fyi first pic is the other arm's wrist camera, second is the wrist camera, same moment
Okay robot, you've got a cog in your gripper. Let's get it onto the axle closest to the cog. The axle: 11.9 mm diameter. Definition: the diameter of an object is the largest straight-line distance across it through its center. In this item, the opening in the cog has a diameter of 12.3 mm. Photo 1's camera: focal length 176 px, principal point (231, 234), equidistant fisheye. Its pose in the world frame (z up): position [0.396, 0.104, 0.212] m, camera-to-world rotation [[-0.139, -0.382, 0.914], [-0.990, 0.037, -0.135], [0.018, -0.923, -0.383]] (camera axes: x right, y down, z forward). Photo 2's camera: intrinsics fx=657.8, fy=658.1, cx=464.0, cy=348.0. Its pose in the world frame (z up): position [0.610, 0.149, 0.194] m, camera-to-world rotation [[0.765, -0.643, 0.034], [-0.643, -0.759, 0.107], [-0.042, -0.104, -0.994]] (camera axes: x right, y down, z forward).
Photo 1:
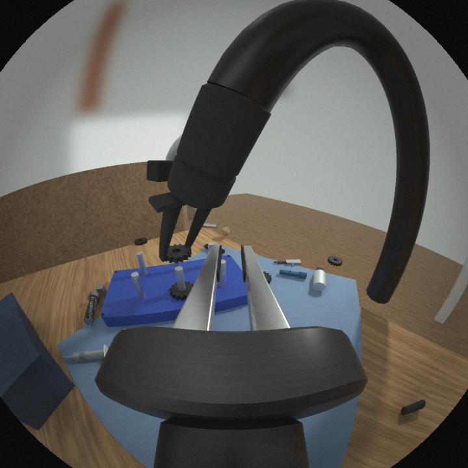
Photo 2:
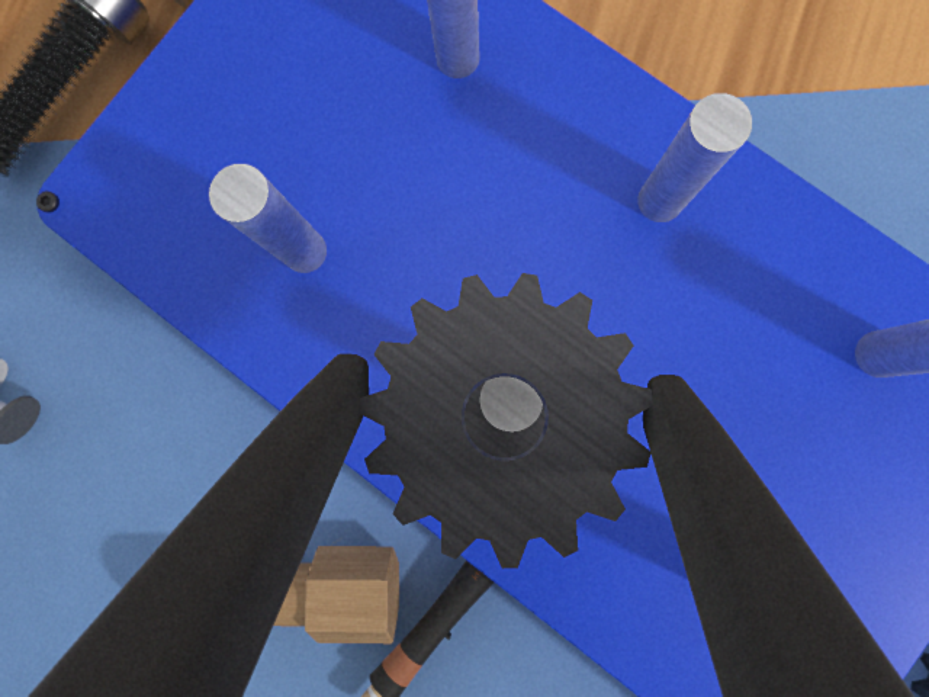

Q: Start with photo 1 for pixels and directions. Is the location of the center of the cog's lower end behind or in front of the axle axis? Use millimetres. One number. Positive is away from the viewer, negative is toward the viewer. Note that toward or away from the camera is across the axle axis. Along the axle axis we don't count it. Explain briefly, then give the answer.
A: Leading end at (177, 255), axle at (178, 268)
Gap along the axis ≈ 24.0 mm
Pushed straight on, it lands at (179, 269)
Its miss has a component of 1.3 px toward the viewer
Scale that way ≈ 0.37 px/mm
Offset = 1.3 / 0.37 = 3.5 mm
Answer: -3.5
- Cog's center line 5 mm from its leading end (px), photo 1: (176, 252)
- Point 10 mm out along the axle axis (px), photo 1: (177, 262)
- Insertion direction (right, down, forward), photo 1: [-0.02, 0.92, 0.38]
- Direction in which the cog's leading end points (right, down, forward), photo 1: [-0.01, 0.92, 0.40]
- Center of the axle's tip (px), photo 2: (511, 399)
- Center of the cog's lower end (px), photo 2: (504, 416)
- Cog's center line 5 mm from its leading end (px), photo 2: (504, 416)
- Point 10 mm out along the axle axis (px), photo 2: (513, 398)
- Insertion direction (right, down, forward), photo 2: [0.04, 0.10, 0.99]
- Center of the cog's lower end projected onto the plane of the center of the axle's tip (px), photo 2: (502, 416)
